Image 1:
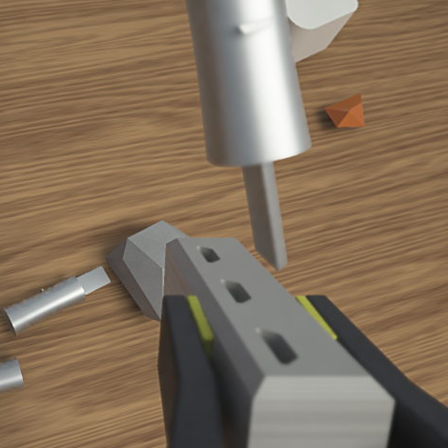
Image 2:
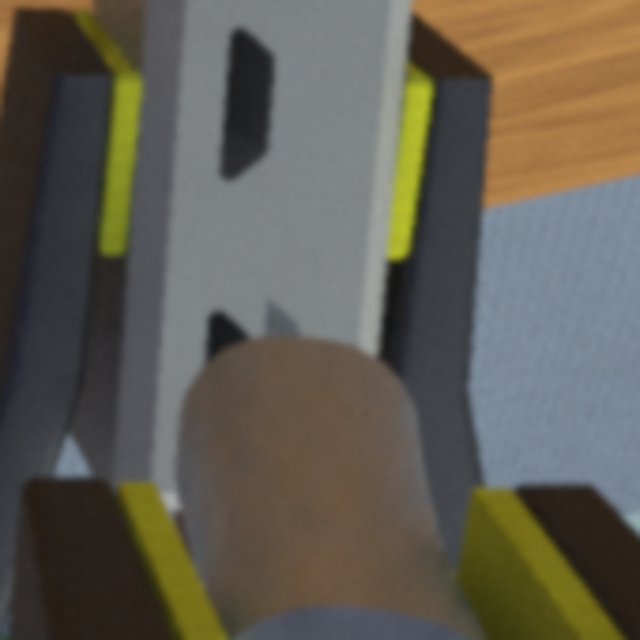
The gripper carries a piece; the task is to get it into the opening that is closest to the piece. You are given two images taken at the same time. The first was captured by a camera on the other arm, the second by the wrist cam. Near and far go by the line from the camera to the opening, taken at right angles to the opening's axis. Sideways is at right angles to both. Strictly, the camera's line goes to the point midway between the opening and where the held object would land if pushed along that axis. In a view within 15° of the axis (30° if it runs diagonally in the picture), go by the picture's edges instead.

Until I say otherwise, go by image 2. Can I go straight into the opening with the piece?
Not yet. Tilt the piece's back end 14° right, pivoting on its leading end. Shift the piece 5.2 mm down in the image. Then guide it straight in.
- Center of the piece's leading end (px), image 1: (272, 258)
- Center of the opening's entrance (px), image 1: (278, 345)
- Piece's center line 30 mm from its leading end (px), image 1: (242, 62)
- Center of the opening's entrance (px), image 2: (225, 383)
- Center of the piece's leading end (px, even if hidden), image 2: (278, 370)
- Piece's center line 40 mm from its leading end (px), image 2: (324, 612)
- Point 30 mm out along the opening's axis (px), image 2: (363, 550)
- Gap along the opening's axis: 12.0 mm
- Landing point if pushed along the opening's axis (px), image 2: (228, 316)
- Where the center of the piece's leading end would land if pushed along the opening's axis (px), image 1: (265, 329)
